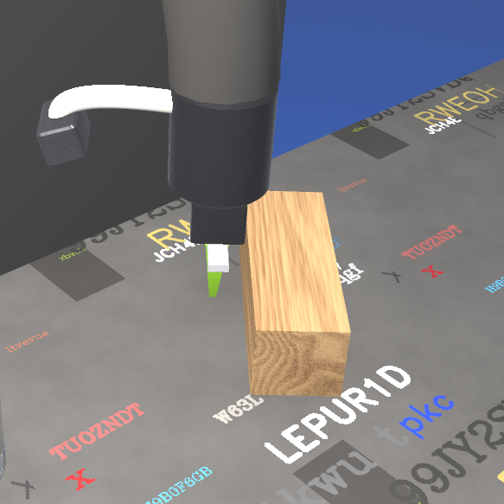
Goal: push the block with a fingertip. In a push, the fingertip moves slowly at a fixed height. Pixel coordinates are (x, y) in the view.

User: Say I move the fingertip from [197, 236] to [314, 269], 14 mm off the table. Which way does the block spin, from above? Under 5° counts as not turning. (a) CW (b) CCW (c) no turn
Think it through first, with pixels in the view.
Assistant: In the view, it goes mostly right.
The center of mass is at [288, 286]. Projected to the push's height, it's at [287, 299].
The push's line passes above the center of mass.
Pushing right, above the center of mass, turns it clockwise.
Answer: a
